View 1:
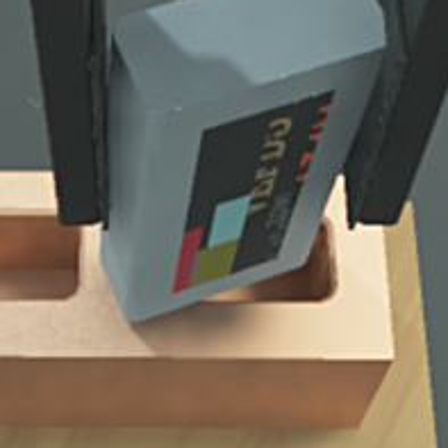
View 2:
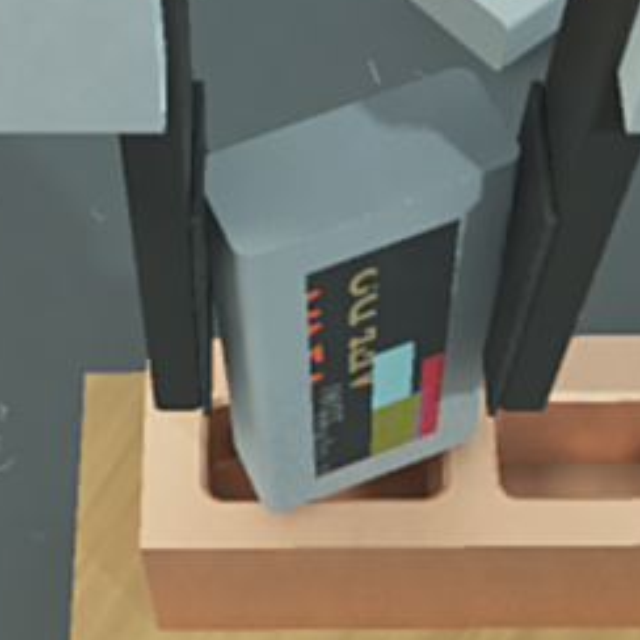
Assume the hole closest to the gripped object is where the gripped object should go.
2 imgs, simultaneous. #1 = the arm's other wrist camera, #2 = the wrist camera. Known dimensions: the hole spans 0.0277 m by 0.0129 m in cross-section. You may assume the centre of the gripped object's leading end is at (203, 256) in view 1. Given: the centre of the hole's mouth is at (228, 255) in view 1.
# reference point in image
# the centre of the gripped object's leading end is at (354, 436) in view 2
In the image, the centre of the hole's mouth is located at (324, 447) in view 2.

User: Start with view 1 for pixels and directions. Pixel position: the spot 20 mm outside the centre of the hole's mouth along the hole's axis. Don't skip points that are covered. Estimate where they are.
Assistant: (242, 174)

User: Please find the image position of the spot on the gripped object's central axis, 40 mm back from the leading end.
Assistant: (244, 74)

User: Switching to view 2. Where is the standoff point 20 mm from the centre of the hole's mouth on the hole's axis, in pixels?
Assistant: (329, 354)

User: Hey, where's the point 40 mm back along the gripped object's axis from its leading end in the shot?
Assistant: (356, 211)

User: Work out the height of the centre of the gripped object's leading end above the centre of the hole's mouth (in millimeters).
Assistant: 1.2 mm

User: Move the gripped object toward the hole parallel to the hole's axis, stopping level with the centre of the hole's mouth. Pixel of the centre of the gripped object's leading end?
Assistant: (354, 441)

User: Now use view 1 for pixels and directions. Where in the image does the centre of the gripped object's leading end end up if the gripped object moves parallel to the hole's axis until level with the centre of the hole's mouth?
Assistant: (202, 260)

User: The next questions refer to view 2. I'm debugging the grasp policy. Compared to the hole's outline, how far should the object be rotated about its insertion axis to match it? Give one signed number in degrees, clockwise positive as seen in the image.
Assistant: 22°

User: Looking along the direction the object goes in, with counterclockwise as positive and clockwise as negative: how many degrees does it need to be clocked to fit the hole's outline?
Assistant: -22°

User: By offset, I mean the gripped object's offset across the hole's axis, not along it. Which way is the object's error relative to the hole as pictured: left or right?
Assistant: Right

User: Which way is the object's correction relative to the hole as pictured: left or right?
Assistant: Left

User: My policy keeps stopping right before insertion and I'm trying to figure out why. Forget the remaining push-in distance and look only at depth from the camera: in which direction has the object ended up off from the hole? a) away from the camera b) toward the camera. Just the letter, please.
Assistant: a

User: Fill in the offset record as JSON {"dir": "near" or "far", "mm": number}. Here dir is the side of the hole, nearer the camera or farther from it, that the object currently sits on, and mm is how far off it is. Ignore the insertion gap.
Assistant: {"dir": "far", "mm": 1.2}

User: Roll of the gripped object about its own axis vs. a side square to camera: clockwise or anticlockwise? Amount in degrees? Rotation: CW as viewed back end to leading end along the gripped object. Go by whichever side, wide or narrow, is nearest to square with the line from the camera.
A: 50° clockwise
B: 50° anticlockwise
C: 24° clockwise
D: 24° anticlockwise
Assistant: D

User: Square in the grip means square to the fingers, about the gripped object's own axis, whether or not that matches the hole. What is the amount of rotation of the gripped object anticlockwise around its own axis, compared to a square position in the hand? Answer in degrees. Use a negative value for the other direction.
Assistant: 22

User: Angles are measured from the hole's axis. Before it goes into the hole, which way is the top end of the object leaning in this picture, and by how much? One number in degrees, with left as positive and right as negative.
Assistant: 3°

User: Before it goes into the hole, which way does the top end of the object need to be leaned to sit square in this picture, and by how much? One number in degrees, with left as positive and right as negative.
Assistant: -3°

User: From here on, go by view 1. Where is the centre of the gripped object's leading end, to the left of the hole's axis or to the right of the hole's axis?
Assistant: Left

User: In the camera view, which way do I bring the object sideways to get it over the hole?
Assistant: To the right
